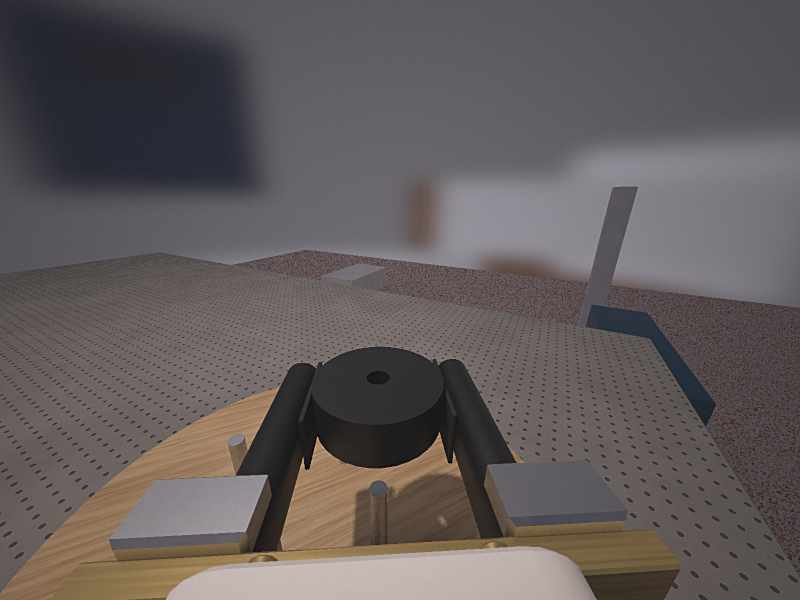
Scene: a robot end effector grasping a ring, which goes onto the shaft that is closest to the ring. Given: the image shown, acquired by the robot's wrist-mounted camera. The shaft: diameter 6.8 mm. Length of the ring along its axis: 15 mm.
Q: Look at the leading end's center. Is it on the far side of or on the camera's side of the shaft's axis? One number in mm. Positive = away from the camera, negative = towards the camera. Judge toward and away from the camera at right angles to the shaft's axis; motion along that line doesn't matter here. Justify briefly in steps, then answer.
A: Leading end at [378, 415], shaft at [378, 488]
Gap along the axis ≈ 34.6 mm
Pushed straight on, it lands at [379, 491]
Its miss has a component of 2.8 px towards the camera
Scale that way ≈ 2.56 px/mm
Offset = 2.8 / 2.56 = 1.1 mm
=> -1.1
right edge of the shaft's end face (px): [387, 488]
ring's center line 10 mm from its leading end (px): [378, 390]
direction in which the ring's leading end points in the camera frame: [0.00, 0.94, 0.34]
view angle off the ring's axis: 49°
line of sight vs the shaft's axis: 37°
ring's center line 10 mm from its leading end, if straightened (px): [378, 390]
